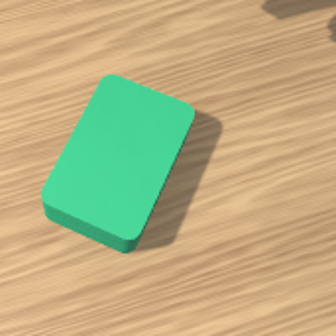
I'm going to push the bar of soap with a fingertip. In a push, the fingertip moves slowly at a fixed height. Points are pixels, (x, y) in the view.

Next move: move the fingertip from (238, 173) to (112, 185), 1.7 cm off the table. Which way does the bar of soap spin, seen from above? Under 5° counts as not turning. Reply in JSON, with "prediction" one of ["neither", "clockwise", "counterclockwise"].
{"prediction": "clockwise"}
